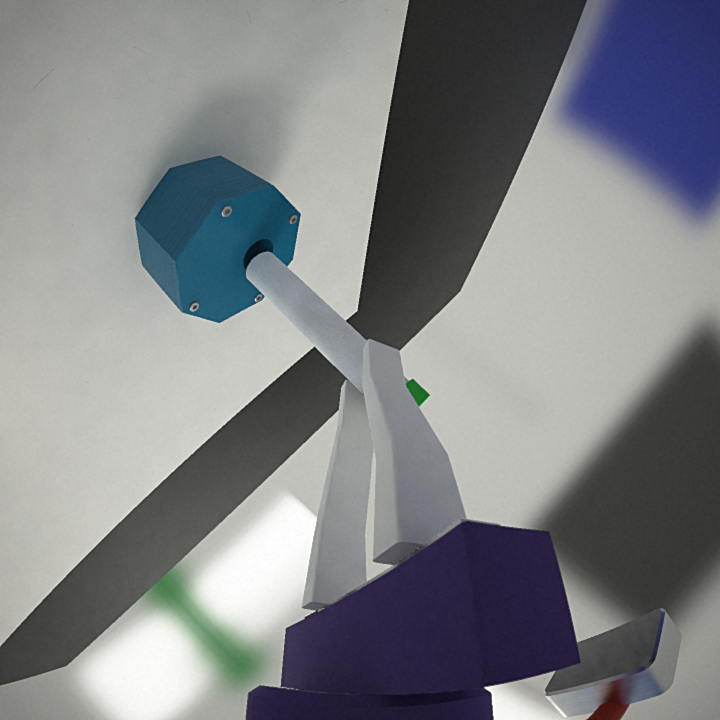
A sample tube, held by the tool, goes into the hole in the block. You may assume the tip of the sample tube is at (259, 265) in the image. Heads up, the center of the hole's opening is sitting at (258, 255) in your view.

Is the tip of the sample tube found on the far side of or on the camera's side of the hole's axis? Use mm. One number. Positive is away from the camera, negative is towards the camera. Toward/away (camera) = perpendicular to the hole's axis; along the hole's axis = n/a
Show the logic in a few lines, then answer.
Tip at (259, 265), hole at (258, 255)
Gap along the axis ≈ 7.2 mm
Pushed straight in, it lands at (252, 259)
Its miss has a component of 2.2 px towards the camera
Scale that way ≈ 0.98 px/mm
Offset = 2.2 / 0.98 = 2.2 mm
Answer: -2.2
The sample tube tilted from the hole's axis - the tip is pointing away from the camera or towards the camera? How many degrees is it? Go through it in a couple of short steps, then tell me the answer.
Tip at (259, 265)
50 mm back along its center line: (312, 316)
If it were straight, that would be at (315, 311)
The difference has a component of 1.6 px away from the camera
At about 0.78 px/mm, that's 1.6 / 0.78 = 2.1 mm
Its rear end leans asin(2.1 / 50) = 2° that way, so its tip points towards the camera
Answer: 2° towards
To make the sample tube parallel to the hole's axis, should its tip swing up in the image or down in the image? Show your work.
Tip at (259, 265)
50 mm back along its center line: (312, 316)
If it were straight, that would be at (315, 311)
The difference has a component of 6.0 px down in the image
At about 1.82 px/mm, that's 6.0 / 1.82 = 3.3 mm
Its rear end leans asin(3.3 / 50) = 4° that way, so its tip points up in the image
Answer: Down
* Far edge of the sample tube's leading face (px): (266, 270)
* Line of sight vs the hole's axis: 52°
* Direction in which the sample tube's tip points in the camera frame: [-0.71, -0.68, 0.20]
